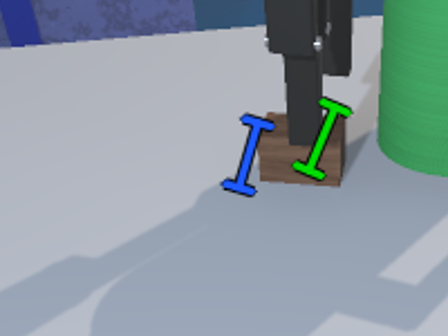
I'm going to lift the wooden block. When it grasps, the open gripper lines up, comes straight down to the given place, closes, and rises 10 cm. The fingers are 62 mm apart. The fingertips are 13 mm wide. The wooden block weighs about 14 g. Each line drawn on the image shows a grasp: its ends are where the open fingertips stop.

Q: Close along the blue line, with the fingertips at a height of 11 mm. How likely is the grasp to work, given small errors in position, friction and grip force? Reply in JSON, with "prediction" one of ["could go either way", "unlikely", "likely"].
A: {"prediction": "unlikely"}
